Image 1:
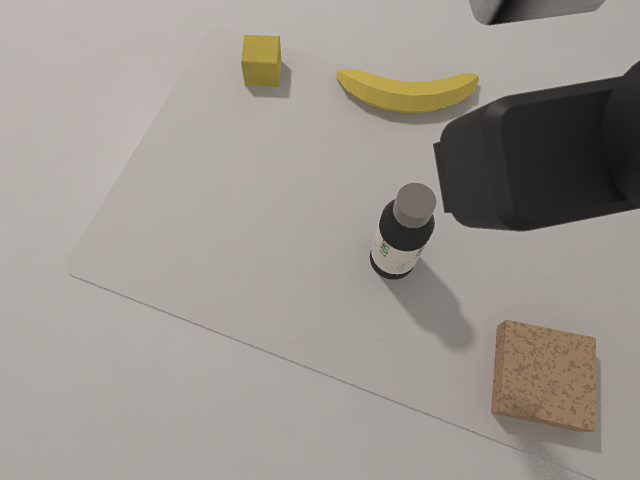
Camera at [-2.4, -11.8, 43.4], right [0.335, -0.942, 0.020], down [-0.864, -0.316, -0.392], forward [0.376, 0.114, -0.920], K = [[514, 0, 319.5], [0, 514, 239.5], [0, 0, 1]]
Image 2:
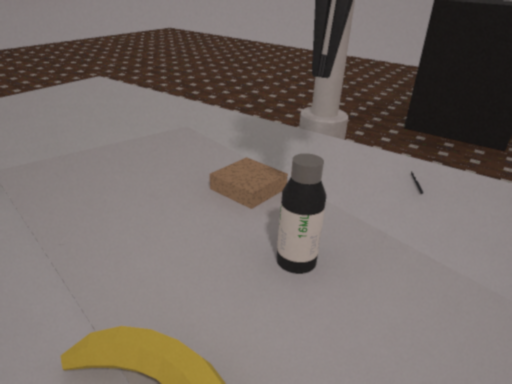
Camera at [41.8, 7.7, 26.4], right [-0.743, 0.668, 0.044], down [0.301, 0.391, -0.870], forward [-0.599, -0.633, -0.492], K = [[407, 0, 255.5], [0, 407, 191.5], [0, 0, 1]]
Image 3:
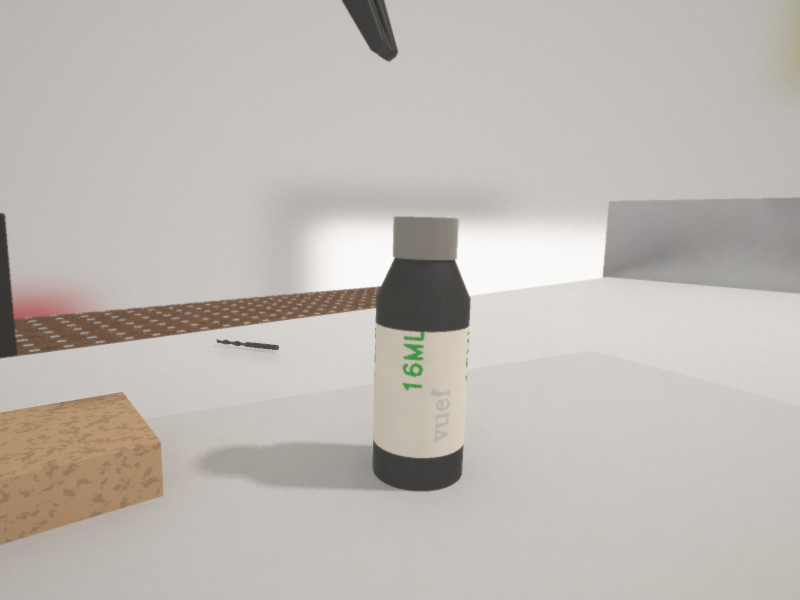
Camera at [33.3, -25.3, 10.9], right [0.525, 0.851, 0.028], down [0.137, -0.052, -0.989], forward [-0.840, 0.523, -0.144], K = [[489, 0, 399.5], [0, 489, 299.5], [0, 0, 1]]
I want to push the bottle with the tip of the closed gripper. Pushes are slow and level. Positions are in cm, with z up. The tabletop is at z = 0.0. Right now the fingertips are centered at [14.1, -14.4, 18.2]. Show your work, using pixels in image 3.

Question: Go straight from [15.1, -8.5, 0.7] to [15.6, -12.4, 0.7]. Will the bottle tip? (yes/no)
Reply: Center of mass: [421, 361]
Path: [485, 429] to [430, 448]
The push is 0.7 cm up, and the edge of the base is 2.1 cm past the center of mass.
Tipping takes table friction over about 3.0, and most tables have less.
Answer: no
